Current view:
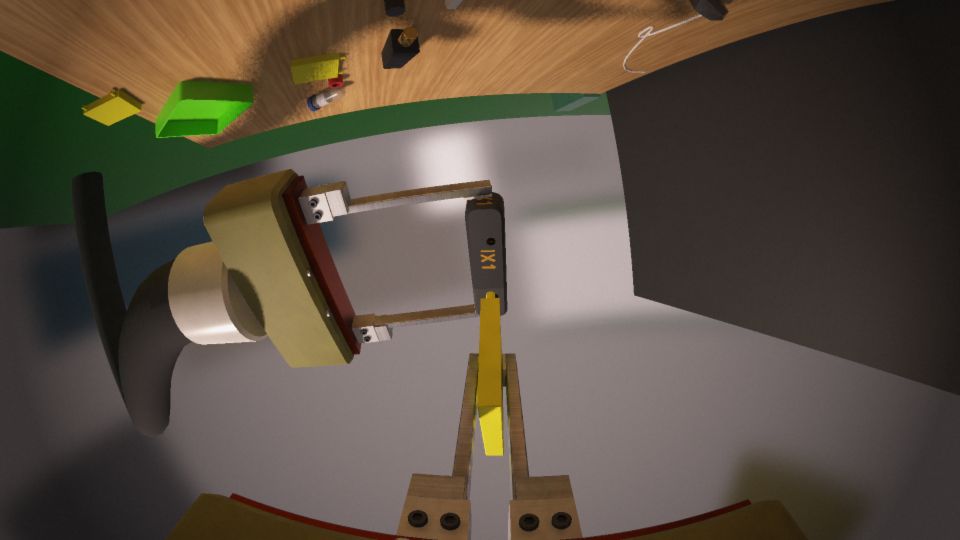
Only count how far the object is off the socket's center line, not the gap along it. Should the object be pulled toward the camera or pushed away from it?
pulled

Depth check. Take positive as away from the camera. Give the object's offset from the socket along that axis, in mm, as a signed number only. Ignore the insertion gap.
+6.6

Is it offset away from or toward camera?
Away

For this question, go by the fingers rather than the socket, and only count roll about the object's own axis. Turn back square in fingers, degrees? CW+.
+3°
